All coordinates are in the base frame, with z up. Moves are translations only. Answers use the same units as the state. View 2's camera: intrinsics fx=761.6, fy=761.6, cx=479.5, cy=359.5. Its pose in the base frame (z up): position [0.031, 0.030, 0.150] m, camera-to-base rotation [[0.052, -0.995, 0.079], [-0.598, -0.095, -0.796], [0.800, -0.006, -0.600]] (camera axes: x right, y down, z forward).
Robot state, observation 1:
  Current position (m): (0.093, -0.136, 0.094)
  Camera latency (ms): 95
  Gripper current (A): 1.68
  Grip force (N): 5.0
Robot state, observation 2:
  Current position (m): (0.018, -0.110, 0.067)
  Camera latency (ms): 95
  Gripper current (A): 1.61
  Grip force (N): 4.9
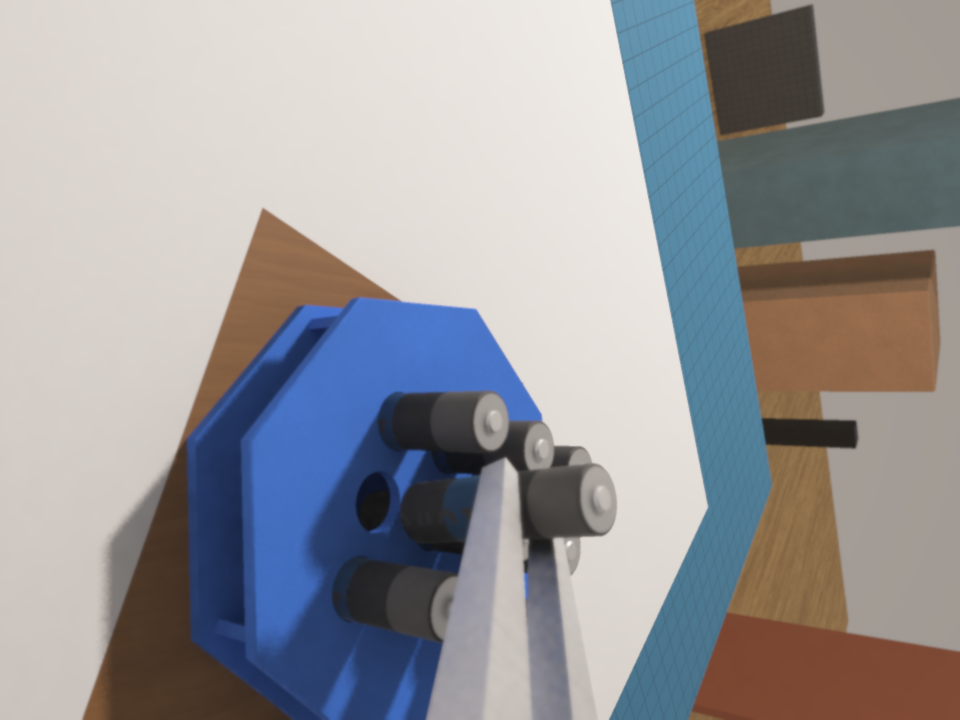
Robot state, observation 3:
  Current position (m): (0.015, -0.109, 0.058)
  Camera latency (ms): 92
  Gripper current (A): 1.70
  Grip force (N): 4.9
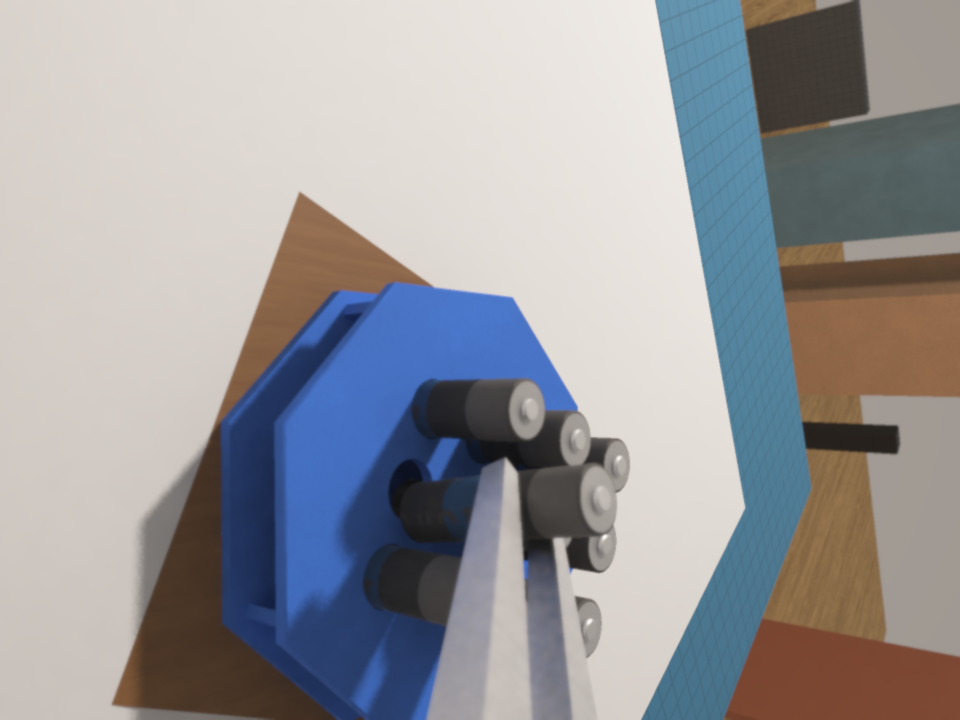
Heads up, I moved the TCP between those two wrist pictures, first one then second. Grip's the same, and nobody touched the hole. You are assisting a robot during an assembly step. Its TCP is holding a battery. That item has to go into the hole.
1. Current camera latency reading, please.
92 ms
